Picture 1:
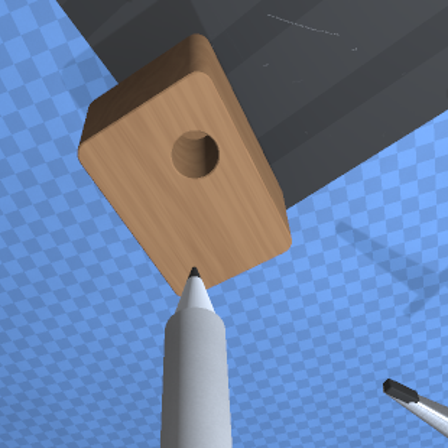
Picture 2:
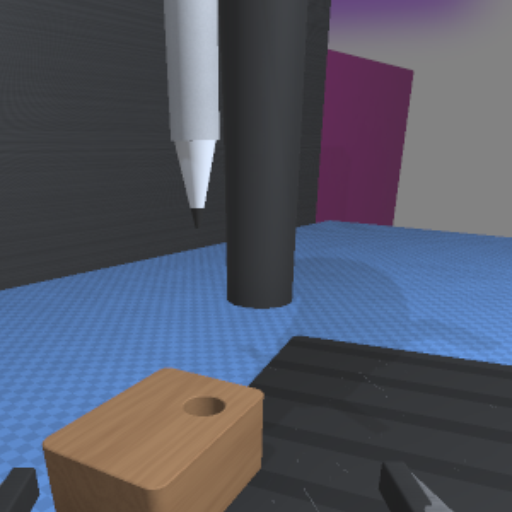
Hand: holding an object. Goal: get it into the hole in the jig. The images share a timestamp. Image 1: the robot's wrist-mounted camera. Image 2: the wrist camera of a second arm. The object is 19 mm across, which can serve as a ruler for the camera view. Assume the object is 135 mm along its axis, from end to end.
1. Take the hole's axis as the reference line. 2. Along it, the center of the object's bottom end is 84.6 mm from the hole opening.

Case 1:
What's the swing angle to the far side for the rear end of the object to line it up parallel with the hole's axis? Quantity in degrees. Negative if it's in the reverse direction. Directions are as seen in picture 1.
0
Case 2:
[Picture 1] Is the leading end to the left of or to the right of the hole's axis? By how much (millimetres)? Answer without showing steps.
0.8 mm left
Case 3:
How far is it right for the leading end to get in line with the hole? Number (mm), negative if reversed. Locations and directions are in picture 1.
0.8
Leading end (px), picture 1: (194, 269)
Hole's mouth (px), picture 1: (194, 156)
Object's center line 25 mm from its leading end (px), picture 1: (194, 314)
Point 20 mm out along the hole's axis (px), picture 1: (195, 178)
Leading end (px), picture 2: (197, 228)
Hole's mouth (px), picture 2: (203, 405)
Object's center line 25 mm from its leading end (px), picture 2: (195, 163)
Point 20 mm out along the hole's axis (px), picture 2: (202, 368)
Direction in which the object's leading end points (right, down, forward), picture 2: [0.01, 0.90, 0.43]
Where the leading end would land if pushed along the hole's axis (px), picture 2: (203, 404)
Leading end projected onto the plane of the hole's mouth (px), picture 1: (193, 155)
